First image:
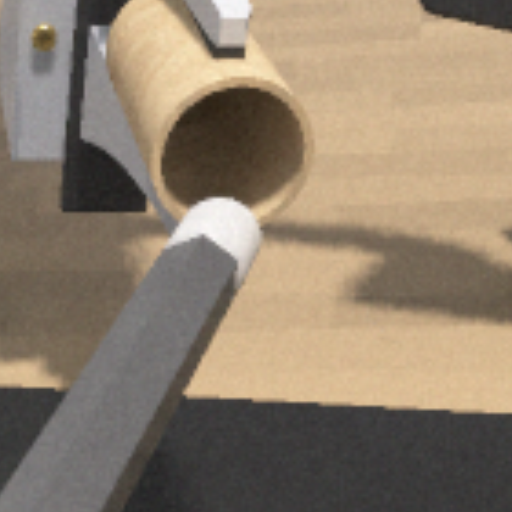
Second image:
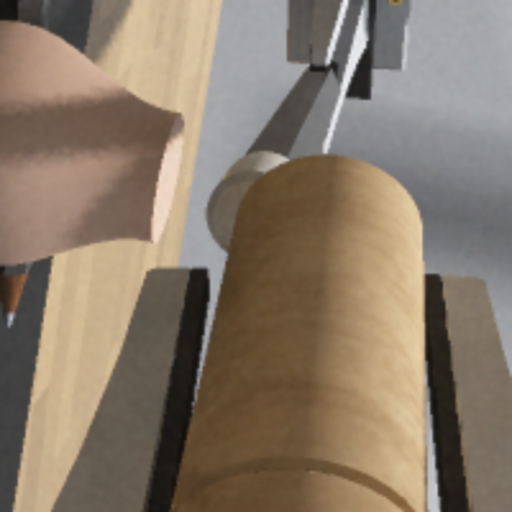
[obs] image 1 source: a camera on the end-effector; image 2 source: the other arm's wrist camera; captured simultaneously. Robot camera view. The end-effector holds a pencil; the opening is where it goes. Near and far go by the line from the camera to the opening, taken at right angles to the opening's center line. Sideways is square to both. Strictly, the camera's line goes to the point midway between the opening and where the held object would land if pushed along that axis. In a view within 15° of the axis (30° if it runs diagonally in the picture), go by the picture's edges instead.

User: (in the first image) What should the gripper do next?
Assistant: Swing the pencil's back end 18° right and 12° away from the camera, pivoting on its leading end. Shift the pencil 5.6 mm right and 7.2 mm towards the camera. Then guide it straight in.
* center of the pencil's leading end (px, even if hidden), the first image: (221, 235)
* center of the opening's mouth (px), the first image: (232, 158)
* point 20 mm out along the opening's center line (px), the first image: (262, 213)
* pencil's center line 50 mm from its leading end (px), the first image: (128, 392)
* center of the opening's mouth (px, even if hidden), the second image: (328, 234)
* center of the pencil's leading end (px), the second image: (251, 218)
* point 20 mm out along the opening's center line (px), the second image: (337, 142)
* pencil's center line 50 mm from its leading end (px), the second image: (288, 145)
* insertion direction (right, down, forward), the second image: [-0.07, 0.58, -0.82]
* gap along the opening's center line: 3.7 mm
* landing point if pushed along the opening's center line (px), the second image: (247, 236)
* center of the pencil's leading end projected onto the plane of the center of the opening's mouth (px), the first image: (216, 225)
